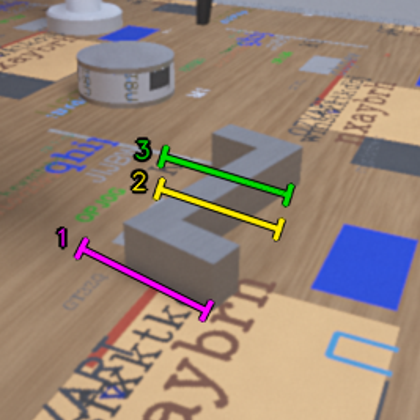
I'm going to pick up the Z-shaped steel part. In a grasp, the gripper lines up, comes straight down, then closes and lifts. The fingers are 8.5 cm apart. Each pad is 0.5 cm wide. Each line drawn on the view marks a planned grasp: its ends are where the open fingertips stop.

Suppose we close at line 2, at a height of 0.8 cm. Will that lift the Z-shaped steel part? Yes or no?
Yes
